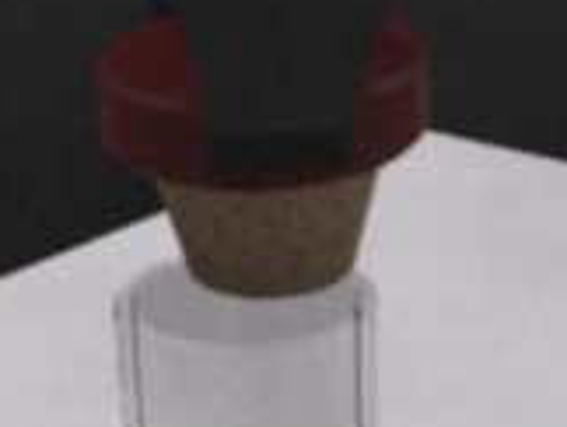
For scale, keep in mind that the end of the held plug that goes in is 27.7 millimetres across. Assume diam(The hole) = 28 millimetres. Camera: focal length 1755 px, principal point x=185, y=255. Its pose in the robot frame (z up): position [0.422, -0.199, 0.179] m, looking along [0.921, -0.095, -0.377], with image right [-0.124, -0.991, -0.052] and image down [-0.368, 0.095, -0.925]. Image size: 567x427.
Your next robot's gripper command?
Swing the held plug's top 3 degrees away from the camera, pivoting on its leading end. Shift the held plug 3 mm left and 5 mm towards the camera. Then slide it straight in.

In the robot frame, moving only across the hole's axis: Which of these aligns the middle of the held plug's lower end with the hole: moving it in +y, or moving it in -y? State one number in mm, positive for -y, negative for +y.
-4

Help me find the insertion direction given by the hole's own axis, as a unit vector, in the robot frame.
[0.00, 0.00, -1.00]

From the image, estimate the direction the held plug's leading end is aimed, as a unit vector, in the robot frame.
[0.05, -0.02, -1.00]
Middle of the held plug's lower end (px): x=271, y=261
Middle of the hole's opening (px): x=244, y=295
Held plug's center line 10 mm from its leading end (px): x=267, y=187
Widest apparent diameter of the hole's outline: 228 px
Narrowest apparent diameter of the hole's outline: 91 px
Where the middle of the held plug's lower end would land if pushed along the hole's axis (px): x=271, y=279
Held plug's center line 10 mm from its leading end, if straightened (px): x=268, y=186
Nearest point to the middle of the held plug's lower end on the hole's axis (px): x=243, y=276
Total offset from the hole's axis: 6 mm
